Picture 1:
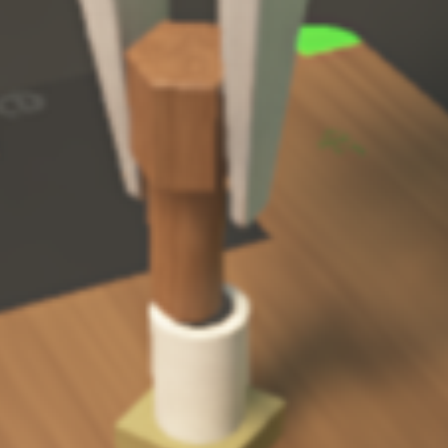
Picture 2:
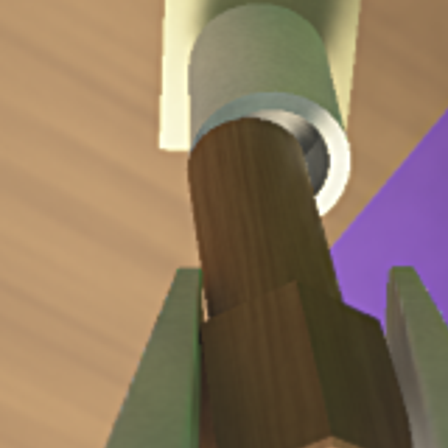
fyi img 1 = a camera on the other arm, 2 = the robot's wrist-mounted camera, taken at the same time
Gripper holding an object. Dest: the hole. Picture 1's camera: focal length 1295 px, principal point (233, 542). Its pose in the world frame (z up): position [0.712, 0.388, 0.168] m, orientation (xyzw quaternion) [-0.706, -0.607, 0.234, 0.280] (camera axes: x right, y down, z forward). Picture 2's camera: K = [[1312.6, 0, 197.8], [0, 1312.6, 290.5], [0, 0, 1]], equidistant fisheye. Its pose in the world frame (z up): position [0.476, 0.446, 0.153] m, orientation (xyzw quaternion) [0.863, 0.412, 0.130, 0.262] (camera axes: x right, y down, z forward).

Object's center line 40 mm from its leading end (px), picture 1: (187, 99)
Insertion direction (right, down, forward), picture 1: [-0.01, 0.68, 0.73]
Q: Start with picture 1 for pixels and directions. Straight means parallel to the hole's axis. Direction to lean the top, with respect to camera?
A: Away from the camera.
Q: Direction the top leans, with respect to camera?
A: Toward the camera.
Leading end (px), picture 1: (187, 297)
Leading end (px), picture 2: (245, 167)
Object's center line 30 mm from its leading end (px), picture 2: (286, 364)
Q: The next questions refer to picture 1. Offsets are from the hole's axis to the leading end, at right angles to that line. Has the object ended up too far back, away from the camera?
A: Yes
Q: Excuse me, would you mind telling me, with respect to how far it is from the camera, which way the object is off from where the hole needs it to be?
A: Too far from the camera
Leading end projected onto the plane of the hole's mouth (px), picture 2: (245, 163)
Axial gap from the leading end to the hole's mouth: 0.9 mm
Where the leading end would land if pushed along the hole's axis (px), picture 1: (187, 302)
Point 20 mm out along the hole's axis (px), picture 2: (281, 269)
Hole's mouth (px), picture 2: (269, 164)
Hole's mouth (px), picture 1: (199, 307)
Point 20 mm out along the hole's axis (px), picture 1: (198, 206)
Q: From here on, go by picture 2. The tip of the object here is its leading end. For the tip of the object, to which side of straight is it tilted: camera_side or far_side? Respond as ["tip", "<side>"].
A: ["tip", "camera_side"]
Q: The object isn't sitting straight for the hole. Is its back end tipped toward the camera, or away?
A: Away
